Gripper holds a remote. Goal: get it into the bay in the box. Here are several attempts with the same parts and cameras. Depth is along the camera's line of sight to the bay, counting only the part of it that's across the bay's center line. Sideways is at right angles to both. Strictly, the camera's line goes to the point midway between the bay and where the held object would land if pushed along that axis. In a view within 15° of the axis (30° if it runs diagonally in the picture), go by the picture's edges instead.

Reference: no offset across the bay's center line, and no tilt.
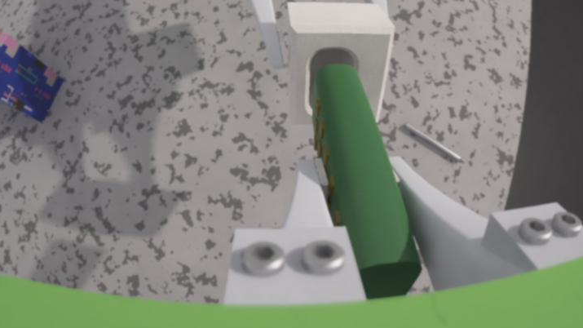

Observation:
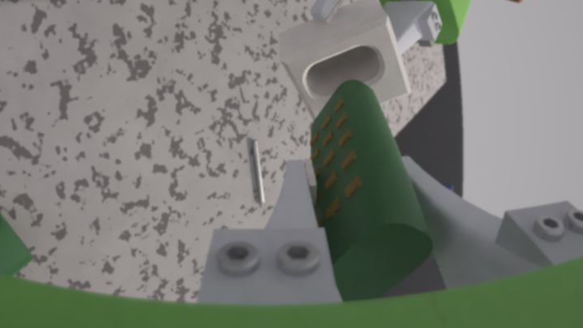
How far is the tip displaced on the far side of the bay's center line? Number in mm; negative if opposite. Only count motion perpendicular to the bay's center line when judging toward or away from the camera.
9
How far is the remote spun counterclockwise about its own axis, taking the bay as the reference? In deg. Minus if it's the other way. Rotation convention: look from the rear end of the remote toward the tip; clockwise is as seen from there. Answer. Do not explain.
34
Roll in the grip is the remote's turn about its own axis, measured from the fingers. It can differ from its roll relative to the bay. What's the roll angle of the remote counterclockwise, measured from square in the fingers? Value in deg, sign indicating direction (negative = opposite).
-31
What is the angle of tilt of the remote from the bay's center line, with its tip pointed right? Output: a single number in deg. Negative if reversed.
1
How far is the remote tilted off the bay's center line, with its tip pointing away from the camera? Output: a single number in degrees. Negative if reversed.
13

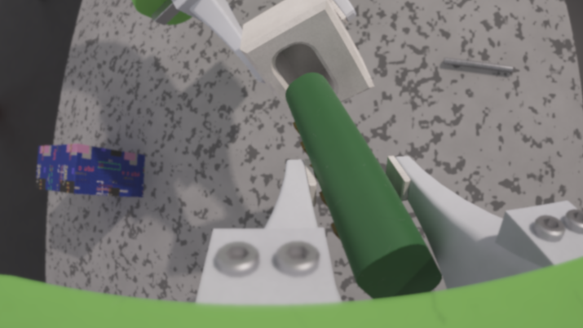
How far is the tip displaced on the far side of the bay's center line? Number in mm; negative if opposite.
2
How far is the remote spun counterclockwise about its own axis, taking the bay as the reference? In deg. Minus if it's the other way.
0
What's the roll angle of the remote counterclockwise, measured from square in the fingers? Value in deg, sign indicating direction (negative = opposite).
32
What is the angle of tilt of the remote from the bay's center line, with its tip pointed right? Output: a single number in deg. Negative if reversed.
-10
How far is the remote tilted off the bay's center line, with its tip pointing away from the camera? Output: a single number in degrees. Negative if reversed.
4

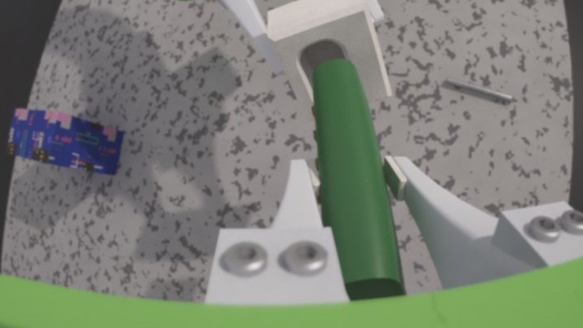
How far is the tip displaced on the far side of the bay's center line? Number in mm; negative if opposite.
-1
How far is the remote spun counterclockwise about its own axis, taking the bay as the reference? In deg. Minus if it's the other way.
2
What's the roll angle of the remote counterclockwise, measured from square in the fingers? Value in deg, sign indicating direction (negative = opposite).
24
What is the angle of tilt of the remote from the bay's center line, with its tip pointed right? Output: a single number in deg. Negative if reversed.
3
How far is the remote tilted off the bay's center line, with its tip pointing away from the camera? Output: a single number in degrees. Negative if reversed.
-3

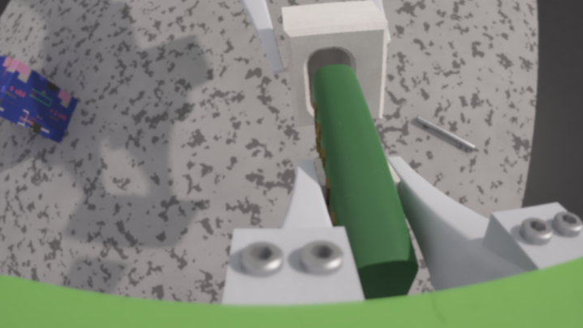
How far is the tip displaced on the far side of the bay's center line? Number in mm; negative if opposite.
0
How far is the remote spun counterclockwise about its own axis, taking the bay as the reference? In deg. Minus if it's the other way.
0
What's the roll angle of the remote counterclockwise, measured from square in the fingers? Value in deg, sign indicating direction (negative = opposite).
6
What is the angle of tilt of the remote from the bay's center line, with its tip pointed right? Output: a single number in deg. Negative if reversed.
0
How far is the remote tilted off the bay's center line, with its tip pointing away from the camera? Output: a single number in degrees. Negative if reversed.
0

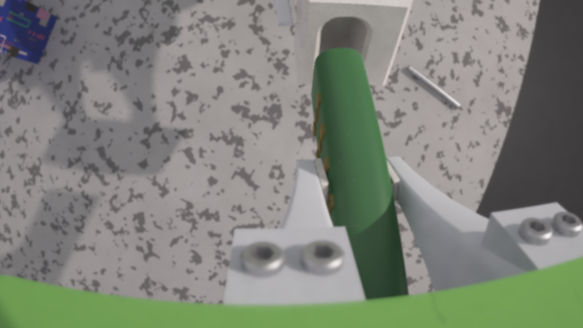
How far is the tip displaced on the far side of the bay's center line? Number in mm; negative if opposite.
-2
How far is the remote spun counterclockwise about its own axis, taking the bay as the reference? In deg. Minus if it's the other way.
1
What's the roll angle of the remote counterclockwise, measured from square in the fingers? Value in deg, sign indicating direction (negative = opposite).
0
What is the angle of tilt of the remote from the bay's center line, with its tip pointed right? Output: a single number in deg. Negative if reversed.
-1
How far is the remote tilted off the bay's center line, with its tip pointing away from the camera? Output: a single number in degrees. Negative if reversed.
-2
